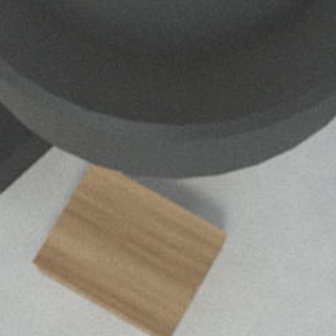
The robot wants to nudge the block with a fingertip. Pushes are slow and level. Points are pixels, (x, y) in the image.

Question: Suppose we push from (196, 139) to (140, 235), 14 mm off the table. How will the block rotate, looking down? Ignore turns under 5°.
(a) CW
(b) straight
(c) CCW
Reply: b
